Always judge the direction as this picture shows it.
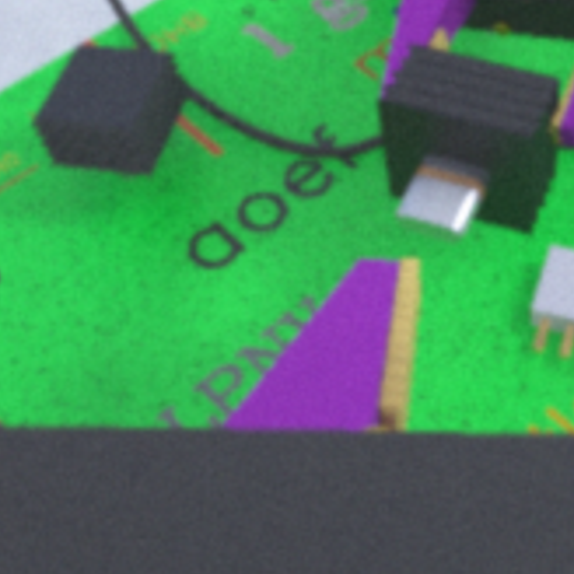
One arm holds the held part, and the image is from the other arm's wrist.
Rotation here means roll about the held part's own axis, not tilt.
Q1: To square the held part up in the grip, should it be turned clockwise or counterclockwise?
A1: Counterclockwise
